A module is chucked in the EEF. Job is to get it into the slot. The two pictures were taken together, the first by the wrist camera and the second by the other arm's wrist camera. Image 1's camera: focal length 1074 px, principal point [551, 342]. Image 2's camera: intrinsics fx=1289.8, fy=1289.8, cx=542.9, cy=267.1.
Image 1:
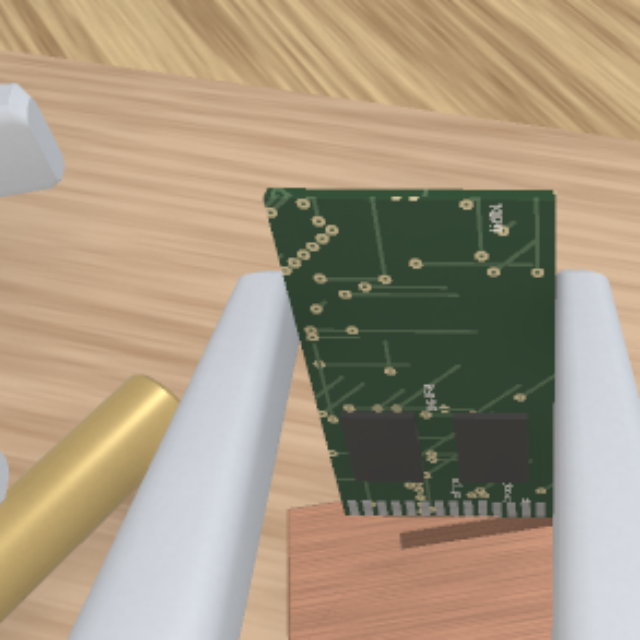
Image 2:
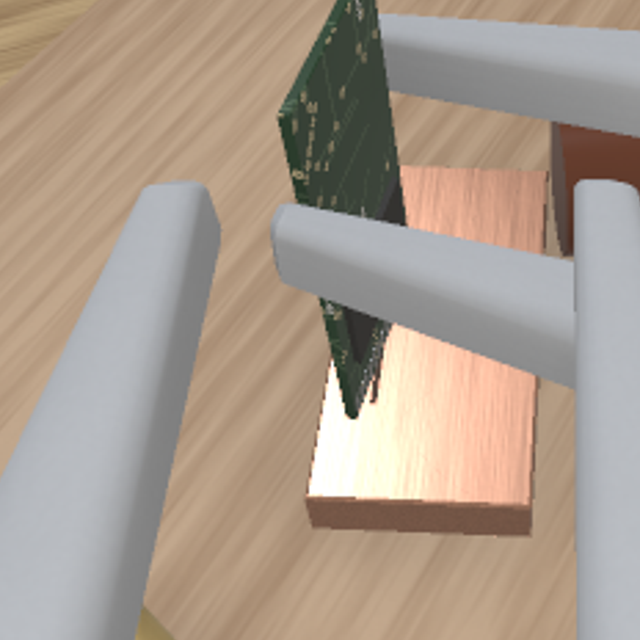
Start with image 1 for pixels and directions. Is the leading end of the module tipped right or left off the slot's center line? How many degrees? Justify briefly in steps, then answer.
Leading end at [450, 512]
50 mm back along its center line: [417, 252]
If it were straight, that would be at [404, 265]
The difference has a component of 14.1 px right
At about 9.49 px/mm, that's 14.1 / 9.49 = 1.5 mm
Its rear end leans asin(1.5 / 50) = 2° that way, so its leading end points left
Final answer: 2 degrees left
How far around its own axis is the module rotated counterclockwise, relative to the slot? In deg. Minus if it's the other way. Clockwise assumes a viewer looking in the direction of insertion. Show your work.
Across its leading end, its midline runs from [346, 511] to [554, 513]
Matched to the slot, that would run from [345, 527] to [553, 498]
So it's rolled about 10° clockwise
Final answer: -10
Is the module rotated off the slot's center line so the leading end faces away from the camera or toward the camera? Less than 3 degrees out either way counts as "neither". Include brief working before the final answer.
If it were straight, the module would be seen about 32° from end-on
It's seen about 34° from end-on
Its rear end leans 34 - 32 = 2° away from the camera, so its leading end points toward the camera
Final answer: neither
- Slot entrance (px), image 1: [504, 524]
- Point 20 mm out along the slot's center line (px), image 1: [496, 446]
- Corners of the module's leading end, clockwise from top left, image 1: [346, 506], [554, 508], [554, 518], [345, 516]
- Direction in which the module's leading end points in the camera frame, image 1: [0.00, 0.67, 0.74]
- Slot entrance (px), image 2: [390, 323]
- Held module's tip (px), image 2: [381, 340]
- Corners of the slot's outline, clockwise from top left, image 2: [392, 249], [409, 249], [387, 405], [369, 404]
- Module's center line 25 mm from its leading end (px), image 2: [361, 226]
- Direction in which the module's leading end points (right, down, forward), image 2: [0.02, 0.66, 0.75]
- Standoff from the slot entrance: 5.5 mm
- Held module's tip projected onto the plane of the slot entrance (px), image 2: [384, 361]
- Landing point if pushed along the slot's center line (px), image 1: [454, 532]
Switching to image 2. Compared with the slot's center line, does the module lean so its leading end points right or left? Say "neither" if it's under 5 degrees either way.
neither
